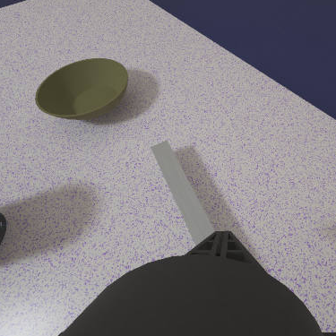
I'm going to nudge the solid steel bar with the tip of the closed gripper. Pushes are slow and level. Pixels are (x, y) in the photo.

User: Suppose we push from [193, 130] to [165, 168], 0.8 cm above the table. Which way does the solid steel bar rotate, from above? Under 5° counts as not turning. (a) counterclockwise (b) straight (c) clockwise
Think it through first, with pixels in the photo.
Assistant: In the photo, it goes mostly down.
The center of mass is at [190, 207].
The push's line passes left of the center of mass.
Pushing down, left of the center of mass, turns it counterclockwise.
Answer: a
